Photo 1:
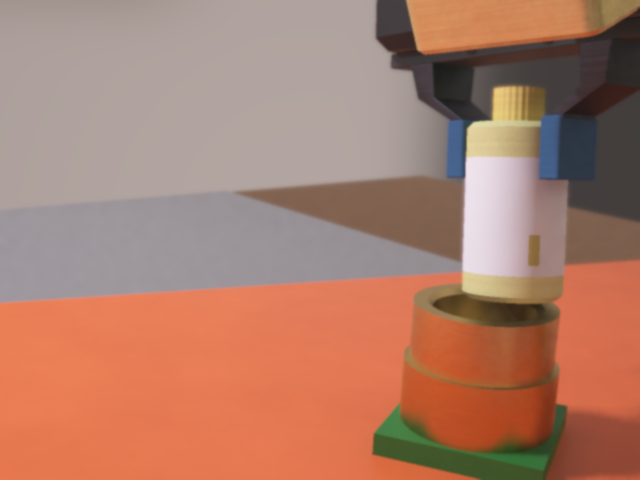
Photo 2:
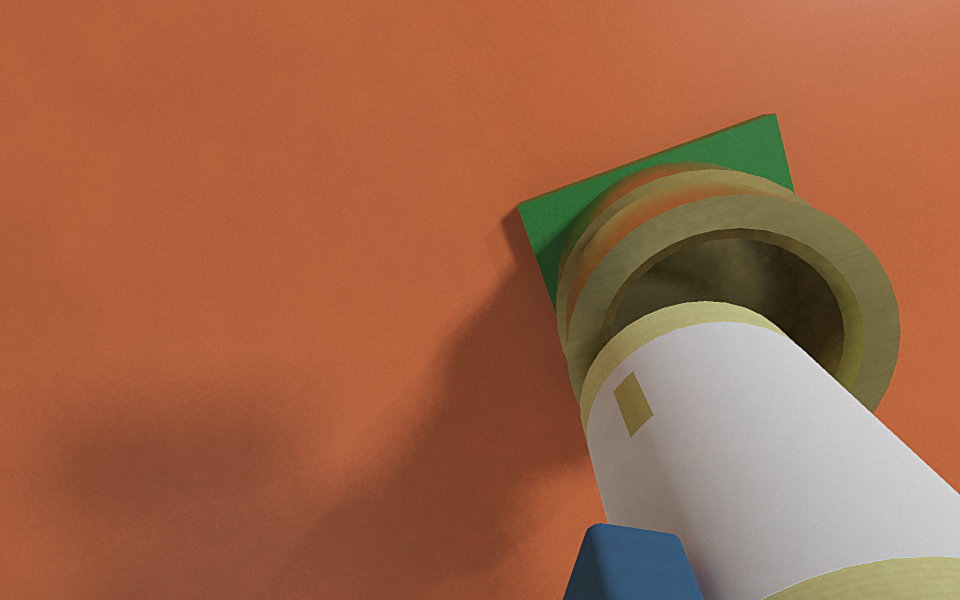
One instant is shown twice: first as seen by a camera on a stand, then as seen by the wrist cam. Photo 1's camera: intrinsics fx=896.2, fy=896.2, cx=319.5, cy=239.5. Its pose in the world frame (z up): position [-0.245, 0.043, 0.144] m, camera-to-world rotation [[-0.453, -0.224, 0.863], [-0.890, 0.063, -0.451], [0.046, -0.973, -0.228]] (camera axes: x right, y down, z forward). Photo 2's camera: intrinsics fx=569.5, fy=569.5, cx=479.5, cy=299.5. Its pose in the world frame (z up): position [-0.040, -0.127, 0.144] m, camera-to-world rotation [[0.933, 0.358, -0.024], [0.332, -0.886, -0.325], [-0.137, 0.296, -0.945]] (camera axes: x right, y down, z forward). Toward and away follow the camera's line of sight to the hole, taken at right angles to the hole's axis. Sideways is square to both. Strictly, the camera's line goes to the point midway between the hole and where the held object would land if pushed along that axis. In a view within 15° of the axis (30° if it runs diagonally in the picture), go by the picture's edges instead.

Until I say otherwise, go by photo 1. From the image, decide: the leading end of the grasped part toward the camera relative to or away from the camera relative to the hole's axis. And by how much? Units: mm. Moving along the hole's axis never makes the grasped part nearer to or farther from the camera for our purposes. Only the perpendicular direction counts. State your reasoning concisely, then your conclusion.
Photo 1: leading end at (511, 297), hole at (485, 303)
Photo 2: leading end at (685, 394), hole at (725, 353)
Let g be the gap along the axis, d the offset away from photo 1's camera, and s the offset to the right in photo 1
s ≈ 8.8 mm
In photo 1 it looks 3.2 mm out along the axis: 0.96 g + 0.28 d = 3.2
In photo 2 it looks 2.4 mm out along the axis: 0.45 g + 0.89 d - 0.11 s = 2.4
Solving: g = 2.6 mm, d = 2.5 mm
So: away, 2.5 mm
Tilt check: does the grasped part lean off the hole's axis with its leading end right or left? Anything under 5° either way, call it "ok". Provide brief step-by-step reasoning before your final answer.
Leading end at (511, 297)
50 mm back along its center line: (517, 156)
If it were straight, that would be at (525, 157)
The difference has a component of 8.6 px left
At about 2.94 px/mm, that's 8.6 / 2.94 = 2.9 mm
Its rear end leans asin(2.9 / 50) = 3° that way, so its leading end points right
So: ok
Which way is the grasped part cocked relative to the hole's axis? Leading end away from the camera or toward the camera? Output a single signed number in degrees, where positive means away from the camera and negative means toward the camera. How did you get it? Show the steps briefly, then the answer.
If it were straight, the grasped part would be seen about 74° from end-on
It's seen about 83° from end-on
Its rear end leans 83 - 74 = 9° away from the camera, so its leading end points toward the camera
So: -9
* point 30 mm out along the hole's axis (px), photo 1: (493, 221)
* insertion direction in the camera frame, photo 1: [-0.05, 0.97, 0.23]
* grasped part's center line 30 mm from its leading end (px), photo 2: (768, 535)
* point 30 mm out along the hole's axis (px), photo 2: (797, 454)
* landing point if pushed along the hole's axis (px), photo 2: (682, 387)
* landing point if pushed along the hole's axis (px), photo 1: (511, 304)
